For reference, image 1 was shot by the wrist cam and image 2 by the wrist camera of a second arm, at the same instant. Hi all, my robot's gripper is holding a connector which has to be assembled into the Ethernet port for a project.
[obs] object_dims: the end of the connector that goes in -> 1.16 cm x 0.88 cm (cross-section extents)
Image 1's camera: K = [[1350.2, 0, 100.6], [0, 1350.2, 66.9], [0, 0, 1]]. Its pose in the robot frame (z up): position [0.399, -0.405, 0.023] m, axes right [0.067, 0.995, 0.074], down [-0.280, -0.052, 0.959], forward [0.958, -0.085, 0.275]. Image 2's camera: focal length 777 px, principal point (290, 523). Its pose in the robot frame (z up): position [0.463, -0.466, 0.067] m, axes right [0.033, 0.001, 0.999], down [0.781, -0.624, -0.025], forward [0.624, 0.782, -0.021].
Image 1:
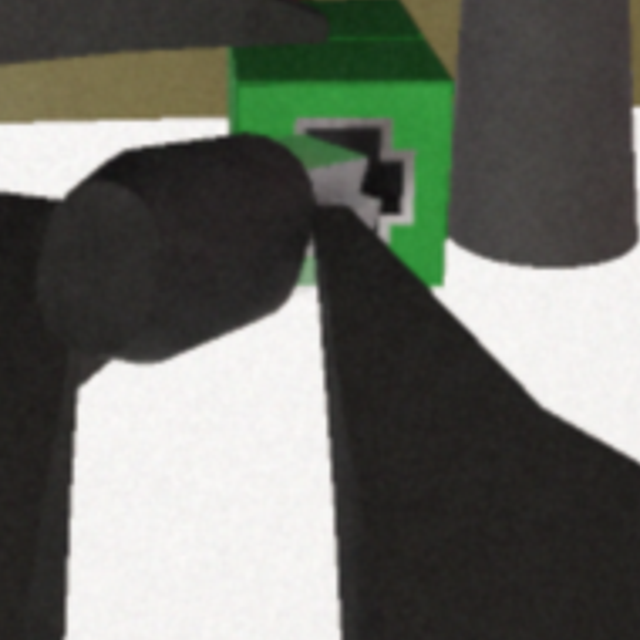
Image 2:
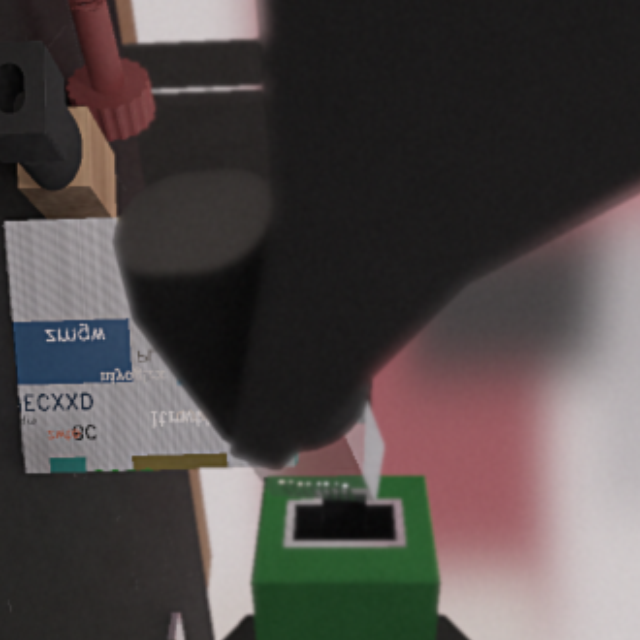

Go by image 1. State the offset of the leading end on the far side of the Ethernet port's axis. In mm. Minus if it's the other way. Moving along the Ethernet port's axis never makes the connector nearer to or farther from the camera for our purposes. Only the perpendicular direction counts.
-2
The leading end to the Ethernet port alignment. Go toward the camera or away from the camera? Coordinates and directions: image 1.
Away
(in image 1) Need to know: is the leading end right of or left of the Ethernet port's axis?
Left
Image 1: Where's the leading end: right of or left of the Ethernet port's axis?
Left
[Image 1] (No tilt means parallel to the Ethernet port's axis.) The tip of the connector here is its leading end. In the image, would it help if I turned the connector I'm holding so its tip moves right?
No
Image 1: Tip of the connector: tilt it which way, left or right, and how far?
22° to the left
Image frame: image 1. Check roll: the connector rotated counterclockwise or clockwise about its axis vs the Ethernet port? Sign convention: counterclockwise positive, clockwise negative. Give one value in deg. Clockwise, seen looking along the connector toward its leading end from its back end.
-13
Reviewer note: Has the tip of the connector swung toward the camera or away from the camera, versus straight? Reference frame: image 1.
The tip has swung 21° away from the camera.
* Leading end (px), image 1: (317, 207)
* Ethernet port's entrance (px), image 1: (342, 187)
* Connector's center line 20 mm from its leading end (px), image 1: (216, 235)
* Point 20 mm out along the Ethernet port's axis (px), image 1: (367, 274)
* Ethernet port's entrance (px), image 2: (344, 522)
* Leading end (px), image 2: (328, 472)
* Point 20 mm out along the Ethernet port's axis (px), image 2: (343, 371)
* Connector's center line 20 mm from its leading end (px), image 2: (271, 369)
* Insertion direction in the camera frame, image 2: [0.05, 0.78, 0.62]
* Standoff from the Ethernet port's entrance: 10 mm
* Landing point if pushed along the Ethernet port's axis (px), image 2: (329, 539)
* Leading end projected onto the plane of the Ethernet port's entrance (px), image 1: (308, 170)
